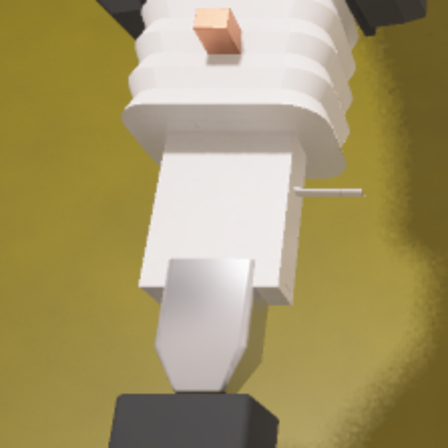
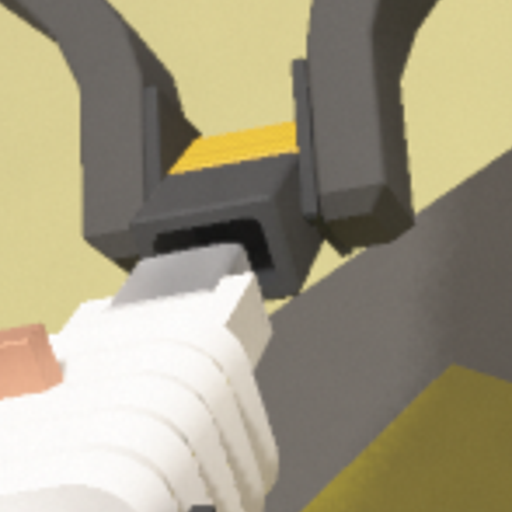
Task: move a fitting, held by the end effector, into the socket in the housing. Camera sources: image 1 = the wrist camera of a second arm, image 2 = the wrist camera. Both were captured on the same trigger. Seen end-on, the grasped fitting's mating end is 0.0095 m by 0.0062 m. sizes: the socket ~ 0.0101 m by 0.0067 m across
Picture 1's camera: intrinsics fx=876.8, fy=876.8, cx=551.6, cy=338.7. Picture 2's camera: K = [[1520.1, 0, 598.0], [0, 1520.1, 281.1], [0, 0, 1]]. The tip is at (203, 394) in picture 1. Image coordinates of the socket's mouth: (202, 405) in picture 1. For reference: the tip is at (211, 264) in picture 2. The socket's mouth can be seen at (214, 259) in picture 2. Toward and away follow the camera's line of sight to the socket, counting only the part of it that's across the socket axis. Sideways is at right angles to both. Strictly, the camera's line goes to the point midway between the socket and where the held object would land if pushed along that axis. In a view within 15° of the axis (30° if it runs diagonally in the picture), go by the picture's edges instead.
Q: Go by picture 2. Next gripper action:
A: It's lined up and straight, so guide it straight in.
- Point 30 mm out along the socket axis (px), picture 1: (236, 150)
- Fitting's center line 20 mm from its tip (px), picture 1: (228, 220)
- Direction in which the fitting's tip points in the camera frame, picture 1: [0.00, 0.94, -0.33]
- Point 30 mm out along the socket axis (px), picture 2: (112, 424)
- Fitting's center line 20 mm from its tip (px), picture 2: (146, 367)
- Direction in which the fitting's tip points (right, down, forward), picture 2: [0.01, -0.40, 0.91]
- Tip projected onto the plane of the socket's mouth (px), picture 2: (214, 259)
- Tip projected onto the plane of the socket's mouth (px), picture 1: (202, 405)
